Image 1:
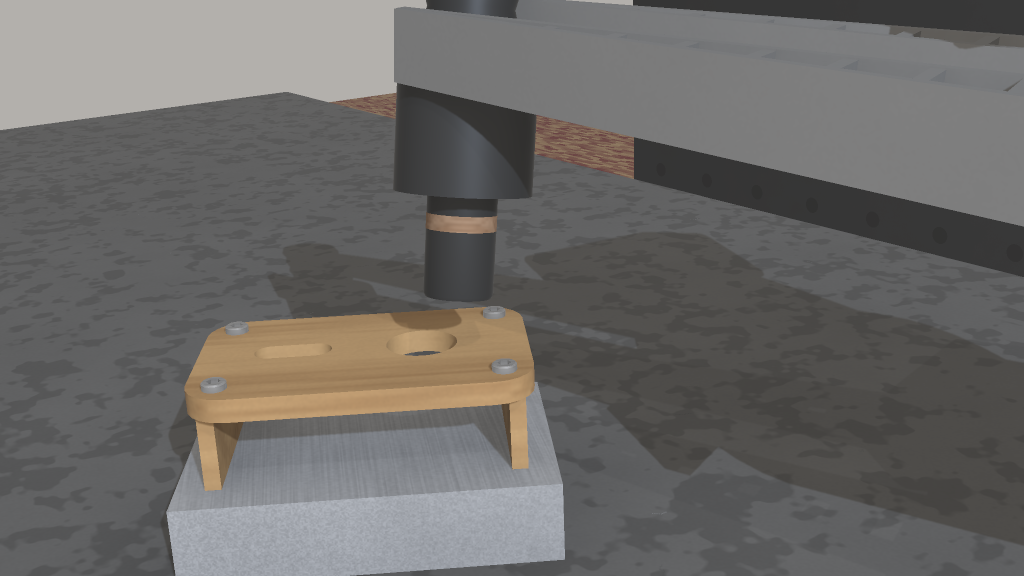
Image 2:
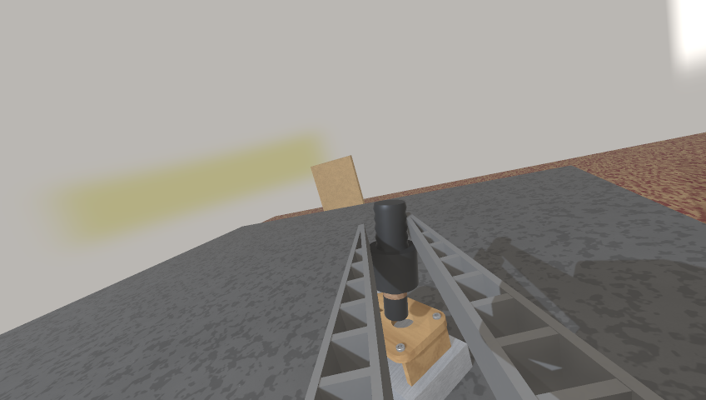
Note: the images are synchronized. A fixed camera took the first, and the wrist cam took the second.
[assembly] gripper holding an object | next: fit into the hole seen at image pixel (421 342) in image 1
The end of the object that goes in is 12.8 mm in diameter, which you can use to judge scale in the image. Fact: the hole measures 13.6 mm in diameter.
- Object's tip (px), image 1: [458, 296]
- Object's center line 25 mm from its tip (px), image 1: [464, 158]
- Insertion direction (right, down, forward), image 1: [0.04, 0.95, 0.31]
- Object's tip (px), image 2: [396, 314]
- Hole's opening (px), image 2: [402, 320]
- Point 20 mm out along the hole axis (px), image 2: [394, 289]
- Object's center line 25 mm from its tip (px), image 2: [393, 270]
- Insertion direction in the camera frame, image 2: [0.27, 0.95, 0.16]
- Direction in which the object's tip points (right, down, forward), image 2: [0.08, 0.98, 0.16]
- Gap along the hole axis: 12 mm
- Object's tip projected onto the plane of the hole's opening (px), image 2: [401, 333]
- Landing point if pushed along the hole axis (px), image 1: [461, 355]
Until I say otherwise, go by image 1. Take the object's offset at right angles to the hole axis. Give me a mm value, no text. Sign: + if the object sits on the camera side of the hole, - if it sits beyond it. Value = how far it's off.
8
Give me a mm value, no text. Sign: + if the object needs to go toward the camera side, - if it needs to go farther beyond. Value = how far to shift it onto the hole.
-8
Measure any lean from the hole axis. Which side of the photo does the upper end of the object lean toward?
The right.
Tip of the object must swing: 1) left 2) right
2
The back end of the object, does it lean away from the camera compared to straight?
Yes
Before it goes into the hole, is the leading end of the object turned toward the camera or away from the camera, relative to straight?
toward
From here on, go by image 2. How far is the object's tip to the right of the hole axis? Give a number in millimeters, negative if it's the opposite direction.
-3
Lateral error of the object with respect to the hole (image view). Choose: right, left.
Left
